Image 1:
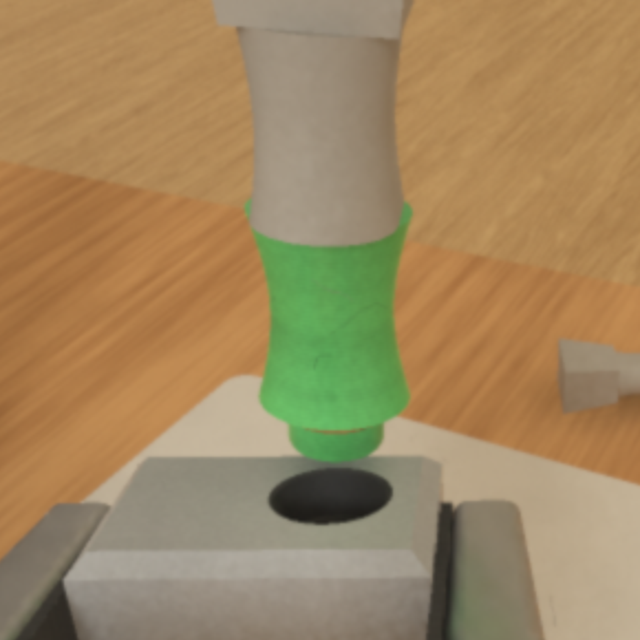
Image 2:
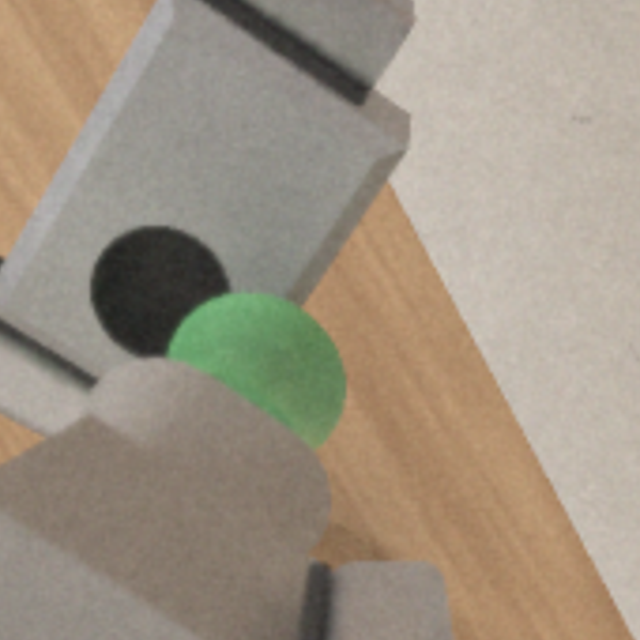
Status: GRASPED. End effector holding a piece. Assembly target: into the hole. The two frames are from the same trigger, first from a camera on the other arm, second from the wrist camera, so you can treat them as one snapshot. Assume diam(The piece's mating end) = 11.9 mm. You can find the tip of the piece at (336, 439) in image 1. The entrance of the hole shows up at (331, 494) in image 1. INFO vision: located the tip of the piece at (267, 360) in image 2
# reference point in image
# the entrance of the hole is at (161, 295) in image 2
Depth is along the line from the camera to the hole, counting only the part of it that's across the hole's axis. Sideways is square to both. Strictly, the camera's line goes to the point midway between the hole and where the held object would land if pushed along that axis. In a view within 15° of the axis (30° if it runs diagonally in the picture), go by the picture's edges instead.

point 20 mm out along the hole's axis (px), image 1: (314, 329)
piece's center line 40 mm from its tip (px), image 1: (326, 105)
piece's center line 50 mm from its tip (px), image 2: (147, 570)
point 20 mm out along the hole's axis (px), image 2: (131, 359)
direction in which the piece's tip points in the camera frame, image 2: [0.09, -0.48, 0.87]
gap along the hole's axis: 1.4 mm
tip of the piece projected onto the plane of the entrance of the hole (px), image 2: (269, 356)
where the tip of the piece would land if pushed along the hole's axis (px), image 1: (337, 449)

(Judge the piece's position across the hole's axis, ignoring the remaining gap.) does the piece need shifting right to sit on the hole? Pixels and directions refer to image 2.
no

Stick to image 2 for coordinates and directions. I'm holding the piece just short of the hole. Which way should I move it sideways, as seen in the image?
Left.

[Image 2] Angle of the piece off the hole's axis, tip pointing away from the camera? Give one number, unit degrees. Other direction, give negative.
-3

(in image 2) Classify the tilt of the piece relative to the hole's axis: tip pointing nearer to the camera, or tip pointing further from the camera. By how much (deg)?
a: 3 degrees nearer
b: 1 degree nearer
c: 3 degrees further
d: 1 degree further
a

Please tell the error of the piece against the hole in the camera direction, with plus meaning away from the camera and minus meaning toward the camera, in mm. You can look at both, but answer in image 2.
+1.9 mm

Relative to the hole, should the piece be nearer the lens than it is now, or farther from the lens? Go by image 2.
Nearer
